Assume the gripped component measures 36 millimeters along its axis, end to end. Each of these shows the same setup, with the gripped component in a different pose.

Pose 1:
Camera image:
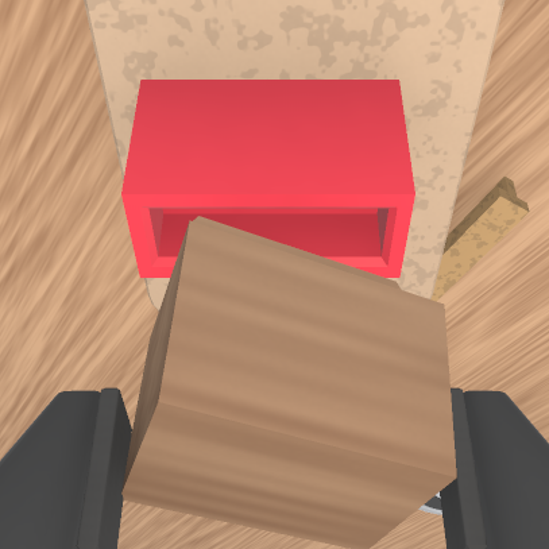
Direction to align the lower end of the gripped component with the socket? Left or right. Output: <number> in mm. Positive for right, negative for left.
-4
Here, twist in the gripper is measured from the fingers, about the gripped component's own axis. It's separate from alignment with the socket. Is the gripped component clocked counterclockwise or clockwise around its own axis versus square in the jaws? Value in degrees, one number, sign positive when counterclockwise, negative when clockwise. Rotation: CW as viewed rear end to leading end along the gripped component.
-21
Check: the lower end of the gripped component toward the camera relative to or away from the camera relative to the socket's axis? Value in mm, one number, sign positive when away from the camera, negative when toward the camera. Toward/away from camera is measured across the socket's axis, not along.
0
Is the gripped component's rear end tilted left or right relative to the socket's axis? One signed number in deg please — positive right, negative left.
-3
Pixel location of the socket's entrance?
[269, 238]

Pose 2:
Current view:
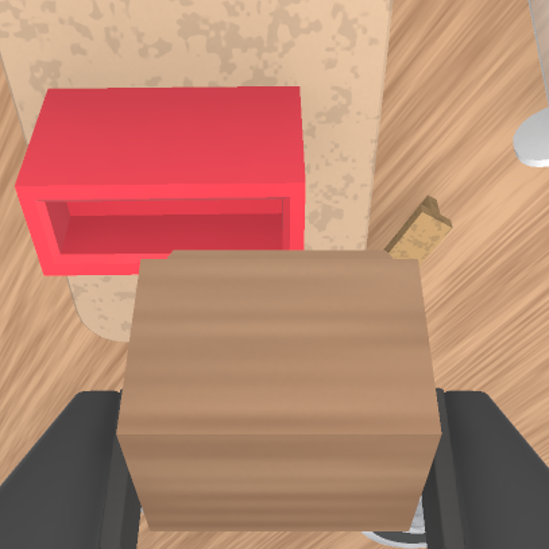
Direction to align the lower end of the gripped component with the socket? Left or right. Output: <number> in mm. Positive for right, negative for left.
-16
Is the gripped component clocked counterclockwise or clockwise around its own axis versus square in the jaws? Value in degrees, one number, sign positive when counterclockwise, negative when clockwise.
0
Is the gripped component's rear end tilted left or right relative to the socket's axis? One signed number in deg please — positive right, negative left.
0
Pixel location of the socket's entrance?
[167, 232]

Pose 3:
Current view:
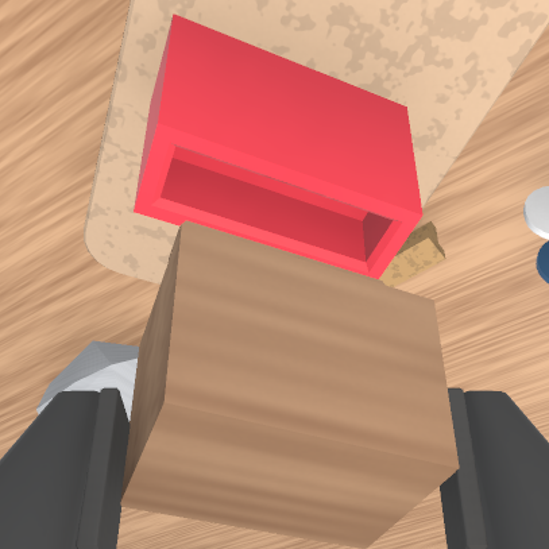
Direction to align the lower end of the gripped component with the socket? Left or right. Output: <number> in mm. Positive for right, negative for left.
0
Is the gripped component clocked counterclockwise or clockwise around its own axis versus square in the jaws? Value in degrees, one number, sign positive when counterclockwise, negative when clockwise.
-22
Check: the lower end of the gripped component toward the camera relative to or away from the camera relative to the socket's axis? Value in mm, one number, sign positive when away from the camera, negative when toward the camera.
0
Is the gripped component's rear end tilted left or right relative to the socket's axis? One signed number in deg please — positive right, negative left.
0
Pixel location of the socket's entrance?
[278, 213]

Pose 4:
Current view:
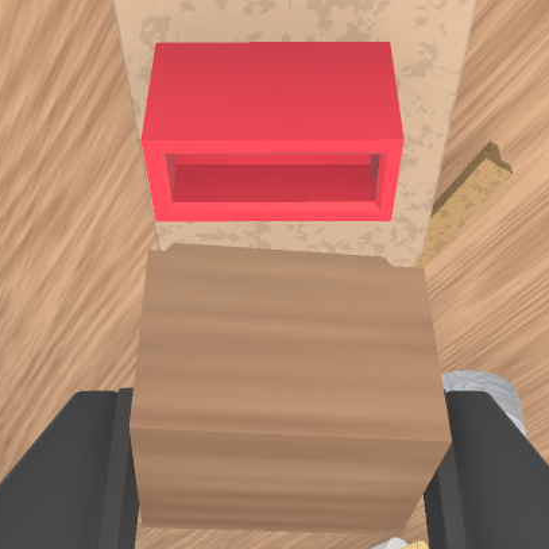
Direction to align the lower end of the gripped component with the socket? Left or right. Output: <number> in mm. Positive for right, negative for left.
-1
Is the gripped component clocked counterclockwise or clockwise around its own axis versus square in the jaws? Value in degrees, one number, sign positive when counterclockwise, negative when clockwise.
-6
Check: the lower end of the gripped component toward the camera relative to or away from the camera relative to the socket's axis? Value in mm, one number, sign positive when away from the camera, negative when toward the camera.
-4
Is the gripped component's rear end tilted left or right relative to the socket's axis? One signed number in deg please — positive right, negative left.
1
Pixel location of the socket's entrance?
[273, 183]

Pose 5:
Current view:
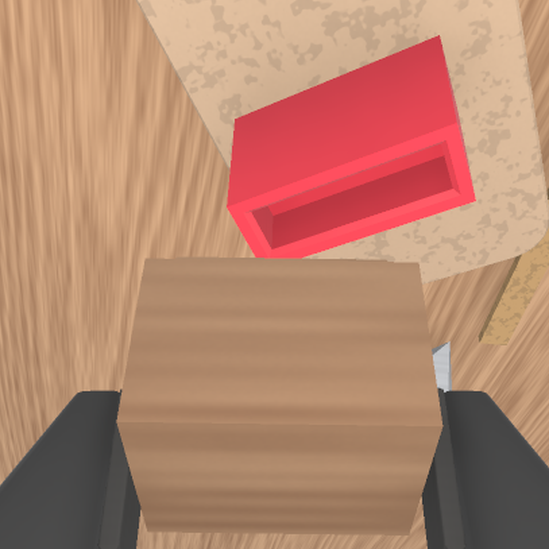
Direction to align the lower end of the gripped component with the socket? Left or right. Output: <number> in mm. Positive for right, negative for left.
11
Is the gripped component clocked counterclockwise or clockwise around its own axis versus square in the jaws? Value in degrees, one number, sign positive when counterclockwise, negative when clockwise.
-1
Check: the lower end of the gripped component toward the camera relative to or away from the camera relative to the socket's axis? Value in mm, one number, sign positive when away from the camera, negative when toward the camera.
-9
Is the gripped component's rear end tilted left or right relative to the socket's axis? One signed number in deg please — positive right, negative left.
1
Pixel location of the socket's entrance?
[350, 204]
